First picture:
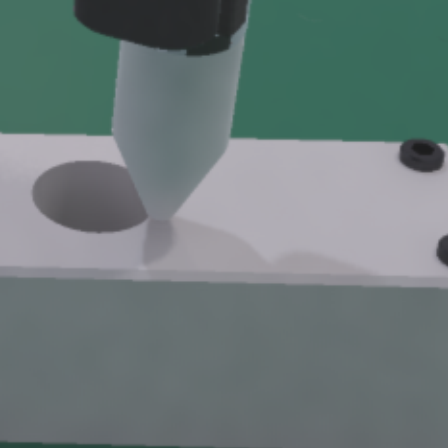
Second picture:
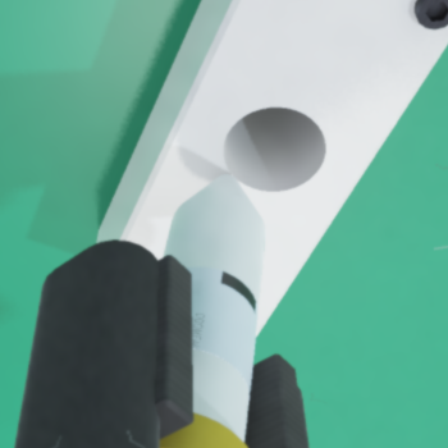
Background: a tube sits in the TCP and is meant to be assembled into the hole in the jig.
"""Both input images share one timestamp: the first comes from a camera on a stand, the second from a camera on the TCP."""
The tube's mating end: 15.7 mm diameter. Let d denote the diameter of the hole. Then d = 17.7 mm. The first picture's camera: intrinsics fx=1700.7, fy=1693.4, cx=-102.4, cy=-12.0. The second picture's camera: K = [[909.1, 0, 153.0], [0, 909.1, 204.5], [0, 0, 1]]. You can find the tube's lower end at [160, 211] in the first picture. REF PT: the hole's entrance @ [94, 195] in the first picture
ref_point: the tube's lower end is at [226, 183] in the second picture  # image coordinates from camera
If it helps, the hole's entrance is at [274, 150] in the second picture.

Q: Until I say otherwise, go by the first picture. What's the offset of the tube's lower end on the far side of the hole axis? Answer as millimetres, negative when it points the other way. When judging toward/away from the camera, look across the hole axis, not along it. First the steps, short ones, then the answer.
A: The first picture: tip at [160, 211], hole at [94, 195]
The second picture: tip at [226, 183], hole at [274, 150]
Let g be the gap along the axis, d the offset away from the first picture's camera, and s the offset to the right in the first picture
s ≈ 9.4 mm
In the first picture it looks -1.4 mm out along the axis: 0.82 g + 0.58 d - 0.01 s = -1.4
In the second picture it looks -8.6 mm across the axis (right is positive): 0.81 d - 0.58 s = -8.6
Solving: g = 1.2 mm, d = -3.9 mm
=> -3.9
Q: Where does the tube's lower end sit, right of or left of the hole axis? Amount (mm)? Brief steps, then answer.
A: Tip at [160, 211], hole at [94, 195]
Gap along the axis ≈ 1.2 mm
Pushed straight in, it lands at [159, 218]
Its miss has a component of 67.4 px right
Scale that way ≈ 7.17 px/mm
Offset = 67.4 / 7.17 = 9.4 mm
=> 9.4 mm right
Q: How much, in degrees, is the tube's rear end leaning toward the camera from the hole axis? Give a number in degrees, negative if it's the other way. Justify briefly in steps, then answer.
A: Tip at [160, 211]
20 mm back along its center line: [174, 98]
If it were straight, that would be at [171, 89]
The difference has a component of 7.6 px toward the camera
At about 3.95 px/mm, that's 7.6 / 3.95 = 1.9 mm
Its rear end leans asin(1.9 / 20) = 5° that way, so its tip points away from the camera
=> 5
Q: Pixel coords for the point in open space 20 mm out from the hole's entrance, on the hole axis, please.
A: [102, 76]
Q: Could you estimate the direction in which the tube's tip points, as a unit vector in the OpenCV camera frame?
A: [-0.01, 0.83, 0.56]
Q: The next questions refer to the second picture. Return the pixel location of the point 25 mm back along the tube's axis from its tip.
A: [210, 274]
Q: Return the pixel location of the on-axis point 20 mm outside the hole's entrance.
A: [278, 223]
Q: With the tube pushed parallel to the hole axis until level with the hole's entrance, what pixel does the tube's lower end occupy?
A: [226, 179]
